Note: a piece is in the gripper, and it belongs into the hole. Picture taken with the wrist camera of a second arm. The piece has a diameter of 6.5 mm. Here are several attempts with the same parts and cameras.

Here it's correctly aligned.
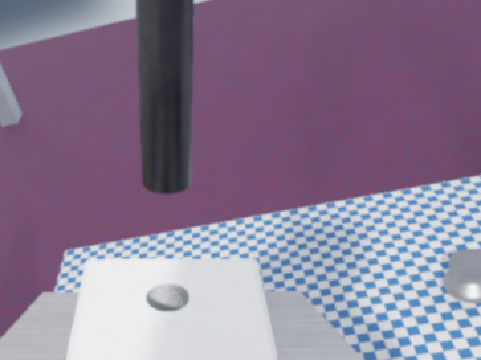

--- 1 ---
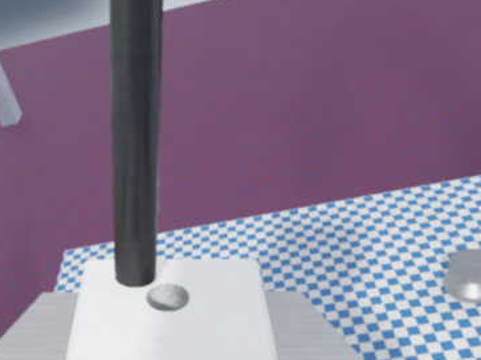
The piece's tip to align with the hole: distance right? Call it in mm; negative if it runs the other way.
4.9
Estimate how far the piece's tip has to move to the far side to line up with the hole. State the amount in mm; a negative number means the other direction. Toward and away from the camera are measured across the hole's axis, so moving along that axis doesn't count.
-3.7
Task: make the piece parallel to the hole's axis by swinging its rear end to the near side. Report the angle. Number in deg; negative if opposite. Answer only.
3
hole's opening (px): (167, 297)
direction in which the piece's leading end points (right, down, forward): [-0.04, 0.86, 0.51]
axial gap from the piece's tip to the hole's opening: 1.5 mm

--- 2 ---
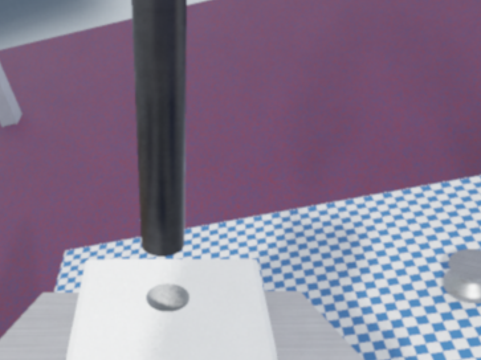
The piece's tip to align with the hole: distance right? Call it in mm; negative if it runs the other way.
0.7
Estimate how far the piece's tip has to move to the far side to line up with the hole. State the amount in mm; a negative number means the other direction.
-3.6
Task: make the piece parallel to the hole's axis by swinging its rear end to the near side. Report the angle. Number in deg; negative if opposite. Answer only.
0
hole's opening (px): (167, 297)
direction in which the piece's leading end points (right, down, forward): [0.00, 0.83, 0.55]
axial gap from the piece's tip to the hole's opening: 7.4 mm

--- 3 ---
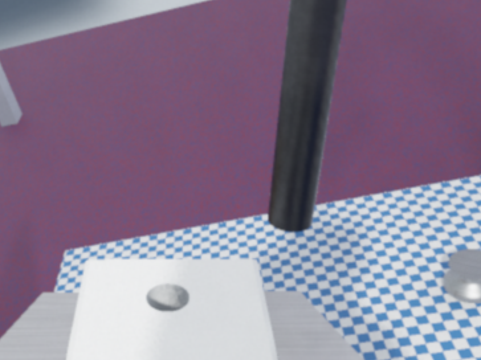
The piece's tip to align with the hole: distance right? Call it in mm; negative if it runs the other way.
-17.5
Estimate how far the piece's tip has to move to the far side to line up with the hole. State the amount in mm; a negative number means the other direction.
-5.7
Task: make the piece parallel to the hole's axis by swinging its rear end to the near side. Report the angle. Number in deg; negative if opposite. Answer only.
0
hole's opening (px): (167, 297)
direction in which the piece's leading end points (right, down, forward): [0.00, 0.83, 0.55]
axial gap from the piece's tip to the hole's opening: 11.6 mm

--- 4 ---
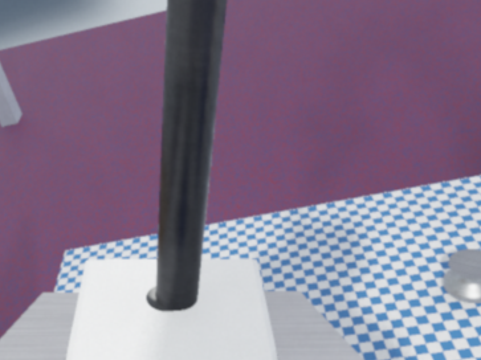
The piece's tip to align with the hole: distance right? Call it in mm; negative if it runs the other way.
-1.4
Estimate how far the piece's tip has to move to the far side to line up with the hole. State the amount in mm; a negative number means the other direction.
0.1
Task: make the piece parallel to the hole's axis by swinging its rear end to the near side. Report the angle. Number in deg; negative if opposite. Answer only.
-2
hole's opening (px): (167, 297)
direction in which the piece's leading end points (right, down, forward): [-0.05, 0.81, 0.58]
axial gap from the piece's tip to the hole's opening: 0.4 mm

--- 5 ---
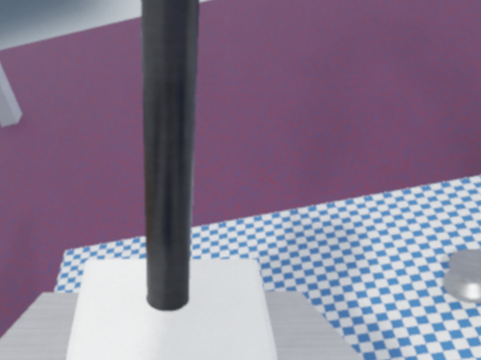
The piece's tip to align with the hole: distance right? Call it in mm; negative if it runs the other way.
0.0
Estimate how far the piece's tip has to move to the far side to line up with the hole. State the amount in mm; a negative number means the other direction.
0.0
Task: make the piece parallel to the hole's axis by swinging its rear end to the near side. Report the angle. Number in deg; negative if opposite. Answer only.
-1
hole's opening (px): (167, 297)
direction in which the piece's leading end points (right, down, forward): [-0.02, 0.83, 0.56]
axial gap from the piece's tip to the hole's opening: 0.2 mm
